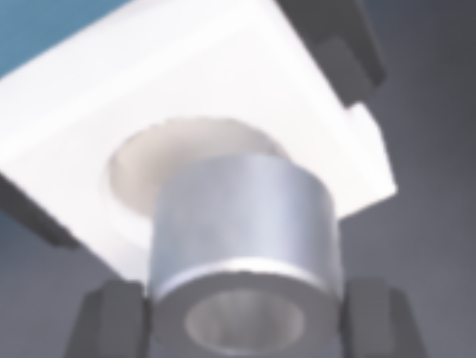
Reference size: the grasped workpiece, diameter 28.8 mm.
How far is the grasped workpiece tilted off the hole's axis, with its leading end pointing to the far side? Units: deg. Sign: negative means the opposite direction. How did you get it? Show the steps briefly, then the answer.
If it were straight, the grasped workpiece would be seen about 47° from end-on
It's seen about 51° from end-on
Its back end leans 51 - 47 = 4° to the far side, so its leading end points to the near side
So: -4
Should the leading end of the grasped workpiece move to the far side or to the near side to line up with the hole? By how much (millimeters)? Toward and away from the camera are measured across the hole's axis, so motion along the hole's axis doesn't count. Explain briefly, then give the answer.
Leading end at (244, 216), hole at (198, 190)
Gap along the axis ≈ 9.1 mm
Pushed straight in, it lands at (239, 175)
Its miss has a component of 10.4 px to the near side
Scale that way ≈ 4.37 px/mm
Offset = 10.4 / 4.37 = 2.4 mm
So: 2.4 mm to the far side
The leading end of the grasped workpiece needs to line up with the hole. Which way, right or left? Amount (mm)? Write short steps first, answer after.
Leading end at (244, 216), hole at (198, 190)
Gap along the axis ≈ 9.1 mm
Pushed straight in, it lands at (239, 175)
Its miss has a component of 42.3 px right
Scale that way ≈ 6.12 px/mm
Offset = 42.3 / 6.12 = 6.9 mm
So: 6.9 mm left
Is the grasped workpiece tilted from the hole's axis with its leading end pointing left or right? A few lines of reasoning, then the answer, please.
Leading end at (244, 216)
20 mm back along its center line: (245, 323)
If it were straight, that would be at (257, 317)
The difference has a component of 12.7 px left
At about 6.96 px/mm, that's 12.7 / 6.96 = 1.8 mm
Its back end leans asin(1.8 / 20) = 5° that way, so its leading end points right
So: right
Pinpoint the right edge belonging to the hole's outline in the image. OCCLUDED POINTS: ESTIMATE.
(286, 181)
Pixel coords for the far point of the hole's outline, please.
(206, 249)
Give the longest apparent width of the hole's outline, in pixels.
177
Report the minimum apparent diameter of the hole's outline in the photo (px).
125
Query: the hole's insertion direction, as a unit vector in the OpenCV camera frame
[-0.09, -0.74, 0.67]
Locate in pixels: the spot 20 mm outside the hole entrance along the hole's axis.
(206, 284)
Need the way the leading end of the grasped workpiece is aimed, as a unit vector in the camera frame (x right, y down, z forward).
[-0.01, -0.79, 0.61]
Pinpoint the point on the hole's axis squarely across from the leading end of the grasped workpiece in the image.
(202, 231)
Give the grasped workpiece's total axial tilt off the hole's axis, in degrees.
7
